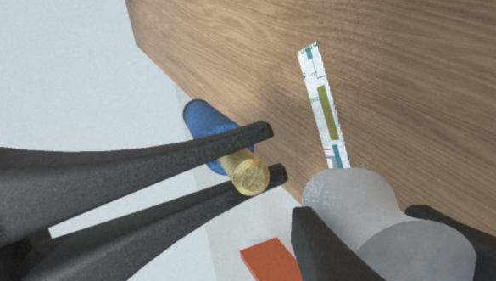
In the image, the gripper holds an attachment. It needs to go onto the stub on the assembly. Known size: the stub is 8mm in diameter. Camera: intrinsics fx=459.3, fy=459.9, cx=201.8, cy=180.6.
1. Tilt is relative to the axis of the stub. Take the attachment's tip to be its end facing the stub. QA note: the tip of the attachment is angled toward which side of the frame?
Right
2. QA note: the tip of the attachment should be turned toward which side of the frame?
Left
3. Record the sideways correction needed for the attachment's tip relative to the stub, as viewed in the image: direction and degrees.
Left, 4°
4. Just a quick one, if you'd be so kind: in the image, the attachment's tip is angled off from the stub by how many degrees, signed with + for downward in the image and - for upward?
-3°
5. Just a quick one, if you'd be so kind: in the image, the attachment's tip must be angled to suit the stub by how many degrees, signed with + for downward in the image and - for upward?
+3°
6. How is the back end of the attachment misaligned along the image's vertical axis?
Tilted down
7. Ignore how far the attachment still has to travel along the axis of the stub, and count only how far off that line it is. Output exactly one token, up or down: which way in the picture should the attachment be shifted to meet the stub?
up
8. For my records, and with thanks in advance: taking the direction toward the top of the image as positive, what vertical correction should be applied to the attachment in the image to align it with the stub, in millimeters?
+3.8 mm
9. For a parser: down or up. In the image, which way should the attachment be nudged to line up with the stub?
up
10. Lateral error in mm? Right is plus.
16.7 mm
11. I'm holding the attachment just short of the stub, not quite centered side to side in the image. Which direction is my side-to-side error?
Rightward.
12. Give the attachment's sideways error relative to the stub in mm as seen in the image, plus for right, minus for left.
+16.7 mm
